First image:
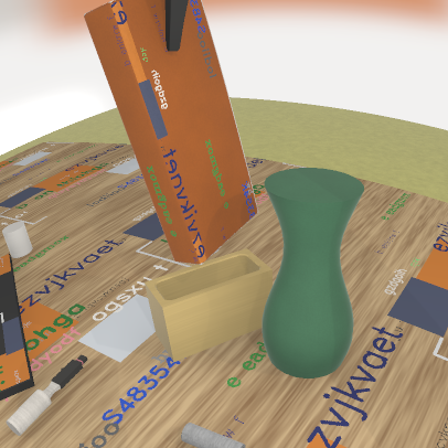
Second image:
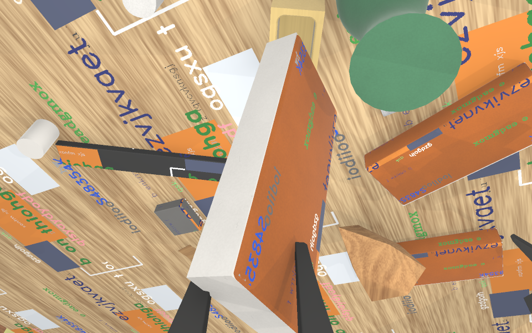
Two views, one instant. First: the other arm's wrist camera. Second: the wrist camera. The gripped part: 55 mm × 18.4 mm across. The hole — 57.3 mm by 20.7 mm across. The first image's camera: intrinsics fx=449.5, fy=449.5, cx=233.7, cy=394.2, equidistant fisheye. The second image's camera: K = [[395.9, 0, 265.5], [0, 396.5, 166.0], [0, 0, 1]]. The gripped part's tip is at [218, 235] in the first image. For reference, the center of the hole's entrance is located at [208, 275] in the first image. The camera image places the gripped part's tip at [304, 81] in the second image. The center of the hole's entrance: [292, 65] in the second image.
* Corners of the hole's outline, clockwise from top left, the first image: [153, 283], [244, 253], [262, 268], [167, 301]
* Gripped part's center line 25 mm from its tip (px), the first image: [205, 192]
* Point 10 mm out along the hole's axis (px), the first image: [206, 259]
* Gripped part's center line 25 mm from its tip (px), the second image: [297, 112]
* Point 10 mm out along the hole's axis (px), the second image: [291, 73]
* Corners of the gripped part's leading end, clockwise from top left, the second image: [267, 43], [297, 33], [336, 113], [309, 120]
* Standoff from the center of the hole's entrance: 26.4 mm
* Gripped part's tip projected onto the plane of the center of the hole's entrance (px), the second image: [305, 57]
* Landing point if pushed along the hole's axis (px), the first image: [222, 277]

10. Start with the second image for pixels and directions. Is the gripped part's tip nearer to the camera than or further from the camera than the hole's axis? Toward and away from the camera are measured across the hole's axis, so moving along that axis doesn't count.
Nearer

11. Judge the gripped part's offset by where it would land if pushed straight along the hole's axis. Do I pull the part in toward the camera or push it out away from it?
Push it out away from the camera, 5.2 mm.

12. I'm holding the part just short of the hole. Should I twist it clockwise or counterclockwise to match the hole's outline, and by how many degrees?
Clockwise, 29.2 degrees.

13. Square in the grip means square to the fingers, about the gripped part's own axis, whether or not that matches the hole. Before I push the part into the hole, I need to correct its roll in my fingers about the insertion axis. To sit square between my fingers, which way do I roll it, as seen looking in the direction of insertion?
Clockwise

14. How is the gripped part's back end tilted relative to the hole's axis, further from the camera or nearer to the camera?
Further

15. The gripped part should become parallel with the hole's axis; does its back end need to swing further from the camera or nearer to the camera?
Nearer

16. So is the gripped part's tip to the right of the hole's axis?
Yes

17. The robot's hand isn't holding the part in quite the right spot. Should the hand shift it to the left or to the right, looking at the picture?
It should shift it to the left.
